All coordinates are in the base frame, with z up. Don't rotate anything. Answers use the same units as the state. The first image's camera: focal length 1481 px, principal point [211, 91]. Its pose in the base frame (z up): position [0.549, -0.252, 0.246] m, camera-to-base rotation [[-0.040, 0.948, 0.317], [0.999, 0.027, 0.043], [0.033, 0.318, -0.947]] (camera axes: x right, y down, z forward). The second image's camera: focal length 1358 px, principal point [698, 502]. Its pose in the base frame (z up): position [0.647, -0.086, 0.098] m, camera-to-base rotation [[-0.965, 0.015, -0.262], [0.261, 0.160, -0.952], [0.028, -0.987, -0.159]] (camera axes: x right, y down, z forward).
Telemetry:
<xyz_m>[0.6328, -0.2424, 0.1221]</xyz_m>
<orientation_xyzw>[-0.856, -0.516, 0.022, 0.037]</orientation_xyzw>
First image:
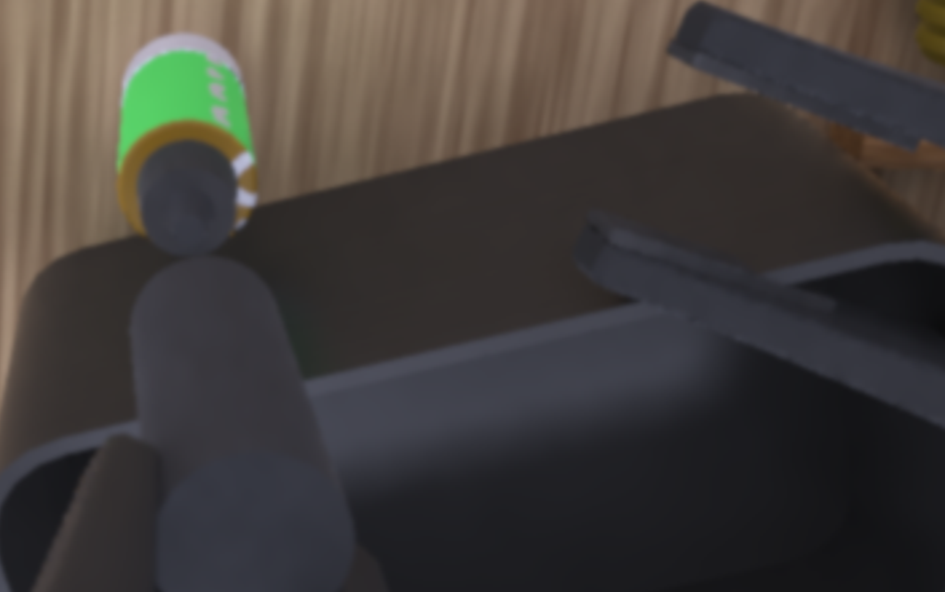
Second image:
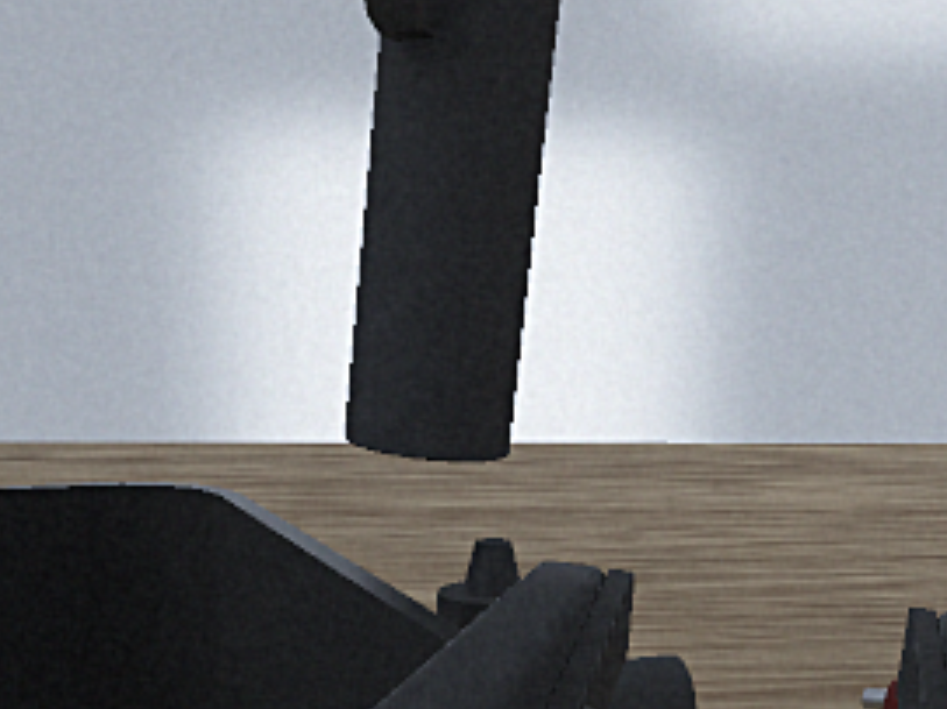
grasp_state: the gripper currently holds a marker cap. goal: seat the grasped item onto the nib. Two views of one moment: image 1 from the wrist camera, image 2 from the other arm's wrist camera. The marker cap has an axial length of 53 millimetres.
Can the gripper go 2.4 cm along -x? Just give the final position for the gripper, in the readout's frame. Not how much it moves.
[0.6088, -0.2424, 0.1221]
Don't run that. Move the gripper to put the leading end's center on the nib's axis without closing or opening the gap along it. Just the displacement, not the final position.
[-0.0078, -0.0020, 0.0000]
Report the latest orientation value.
[-0.856, -0.516, 0.022, 0.037]
